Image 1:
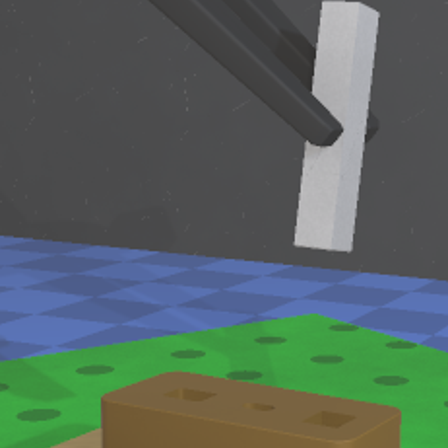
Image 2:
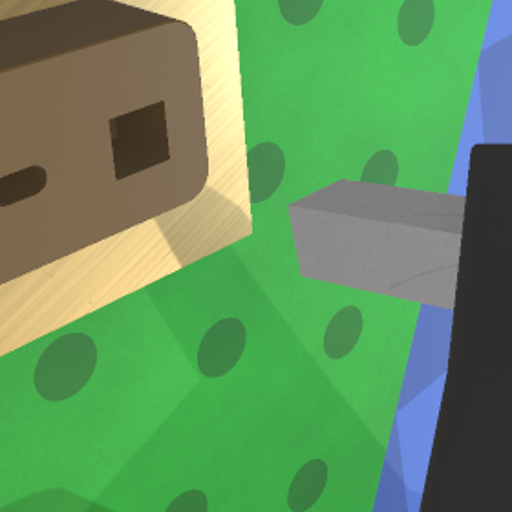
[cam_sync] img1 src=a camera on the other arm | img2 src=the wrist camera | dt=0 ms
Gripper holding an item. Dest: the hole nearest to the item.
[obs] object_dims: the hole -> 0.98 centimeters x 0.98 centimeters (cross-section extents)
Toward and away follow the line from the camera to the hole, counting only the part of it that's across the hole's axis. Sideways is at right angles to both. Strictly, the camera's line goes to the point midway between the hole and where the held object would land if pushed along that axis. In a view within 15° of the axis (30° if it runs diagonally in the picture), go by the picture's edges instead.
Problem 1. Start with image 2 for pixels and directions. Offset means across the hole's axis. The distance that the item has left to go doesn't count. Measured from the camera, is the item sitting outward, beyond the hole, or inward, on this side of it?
Inward
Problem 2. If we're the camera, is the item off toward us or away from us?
toward us
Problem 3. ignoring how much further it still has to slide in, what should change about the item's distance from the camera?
make it farther
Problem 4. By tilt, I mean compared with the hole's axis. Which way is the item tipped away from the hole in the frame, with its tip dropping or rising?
dropping
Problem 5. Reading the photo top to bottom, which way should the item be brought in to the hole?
Toward the top
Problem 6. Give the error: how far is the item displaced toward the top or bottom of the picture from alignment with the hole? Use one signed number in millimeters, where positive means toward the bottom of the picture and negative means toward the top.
+1.7 mm
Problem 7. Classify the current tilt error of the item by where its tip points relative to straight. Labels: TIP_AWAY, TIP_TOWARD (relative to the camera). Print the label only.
TIP_AWAY
